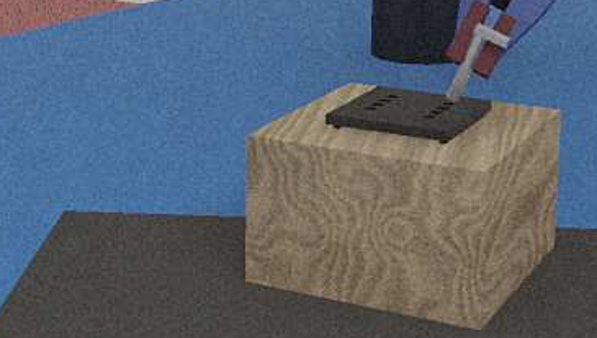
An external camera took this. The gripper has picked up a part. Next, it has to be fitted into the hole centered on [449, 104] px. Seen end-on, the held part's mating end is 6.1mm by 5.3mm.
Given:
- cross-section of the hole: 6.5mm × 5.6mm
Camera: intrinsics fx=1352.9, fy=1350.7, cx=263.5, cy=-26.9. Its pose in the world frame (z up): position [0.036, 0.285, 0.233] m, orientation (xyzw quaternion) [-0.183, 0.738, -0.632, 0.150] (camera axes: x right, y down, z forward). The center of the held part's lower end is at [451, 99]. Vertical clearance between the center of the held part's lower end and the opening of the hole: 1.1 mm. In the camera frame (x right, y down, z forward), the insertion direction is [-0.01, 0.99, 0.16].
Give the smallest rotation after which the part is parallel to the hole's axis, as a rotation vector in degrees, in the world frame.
[0, 21, 0]
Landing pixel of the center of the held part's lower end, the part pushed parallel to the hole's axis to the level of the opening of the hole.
[451, 102]
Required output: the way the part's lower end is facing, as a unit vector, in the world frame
[0.37, 0.00, -0.93]
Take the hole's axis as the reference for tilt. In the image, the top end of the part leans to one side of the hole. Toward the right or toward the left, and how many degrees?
Toward the right, 20°
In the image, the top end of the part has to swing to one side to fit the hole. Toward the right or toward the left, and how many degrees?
Toward the left, 20°
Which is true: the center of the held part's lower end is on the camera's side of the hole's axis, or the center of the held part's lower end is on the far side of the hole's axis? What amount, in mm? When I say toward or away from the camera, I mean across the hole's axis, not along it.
Can't tell exactly from this view: somewhere between 4.0 mm to the camera's side and 9.0 mm to the far side. A closer look or another angle would help.
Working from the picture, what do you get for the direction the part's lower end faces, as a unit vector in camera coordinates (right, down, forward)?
[-0.34, 0.89, 0.31]
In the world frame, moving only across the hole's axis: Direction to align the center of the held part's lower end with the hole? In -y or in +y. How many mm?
4.1 mm +y
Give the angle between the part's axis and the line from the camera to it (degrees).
70
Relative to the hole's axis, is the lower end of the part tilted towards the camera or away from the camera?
away
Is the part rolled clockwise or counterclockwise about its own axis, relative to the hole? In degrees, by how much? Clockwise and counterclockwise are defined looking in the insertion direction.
Can't tell exactly from this view: probably between 7 deg clockwise and 51 deg counterclockwise. A closer look or another angle would help.
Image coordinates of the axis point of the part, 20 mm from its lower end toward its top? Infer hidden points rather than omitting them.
[468, 62]
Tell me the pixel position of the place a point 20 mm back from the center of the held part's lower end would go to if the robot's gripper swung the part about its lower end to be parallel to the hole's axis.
[453, 58]
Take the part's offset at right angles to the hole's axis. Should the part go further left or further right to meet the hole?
left
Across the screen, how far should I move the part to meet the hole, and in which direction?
1.2 mm to the left
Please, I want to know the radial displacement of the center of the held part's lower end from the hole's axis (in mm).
4.1
